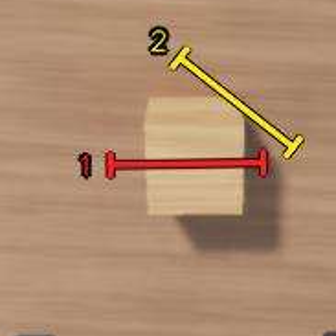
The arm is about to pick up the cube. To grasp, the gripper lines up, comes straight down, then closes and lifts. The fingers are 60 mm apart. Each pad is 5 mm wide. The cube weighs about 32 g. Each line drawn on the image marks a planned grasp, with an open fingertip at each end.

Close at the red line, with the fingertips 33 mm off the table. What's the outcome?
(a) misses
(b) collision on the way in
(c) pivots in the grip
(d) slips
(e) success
e
